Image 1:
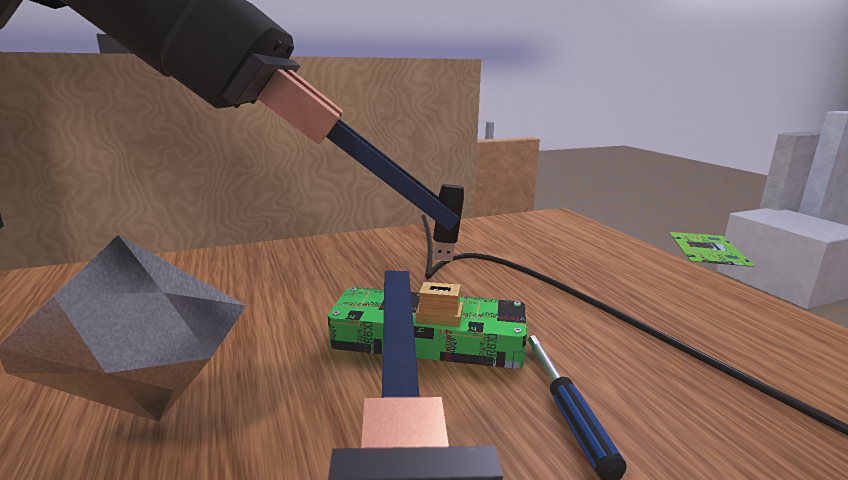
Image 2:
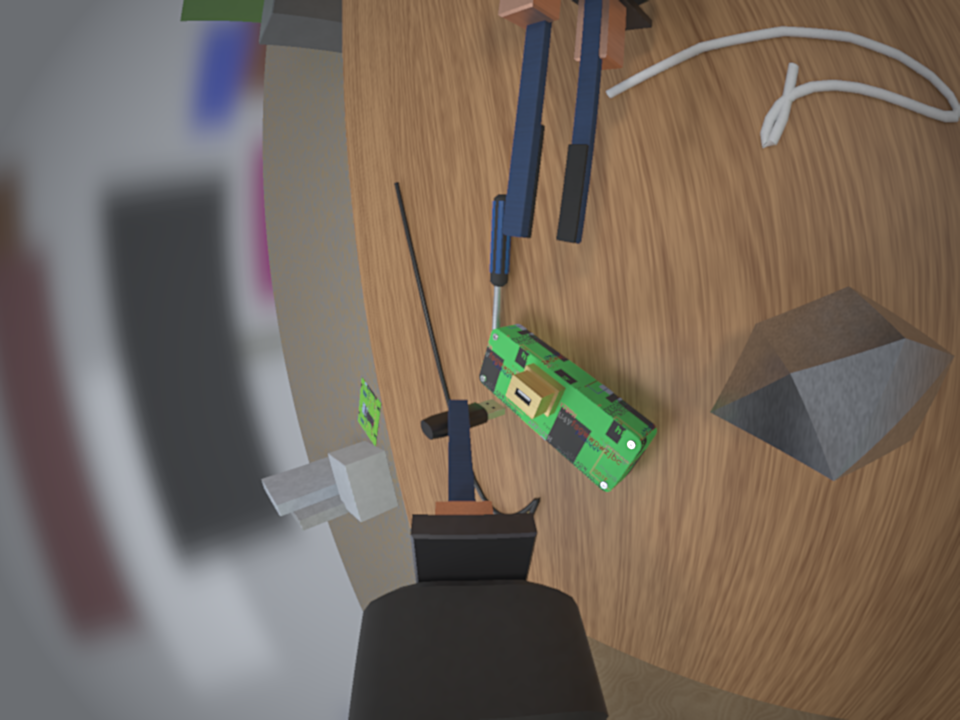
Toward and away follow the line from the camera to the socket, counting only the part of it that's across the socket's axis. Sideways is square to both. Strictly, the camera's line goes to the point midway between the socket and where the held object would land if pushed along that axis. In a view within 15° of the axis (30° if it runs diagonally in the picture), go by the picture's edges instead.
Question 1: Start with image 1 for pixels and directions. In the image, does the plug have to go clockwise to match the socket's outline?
Yes.

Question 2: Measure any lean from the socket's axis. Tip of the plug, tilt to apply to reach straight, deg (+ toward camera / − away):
-2°

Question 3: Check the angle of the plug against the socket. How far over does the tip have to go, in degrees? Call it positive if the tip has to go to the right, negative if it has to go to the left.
+6°

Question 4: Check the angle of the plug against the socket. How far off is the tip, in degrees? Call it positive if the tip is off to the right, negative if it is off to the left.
-6°

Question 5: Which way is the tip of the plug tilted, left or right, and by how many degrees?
Left, 6 degrees
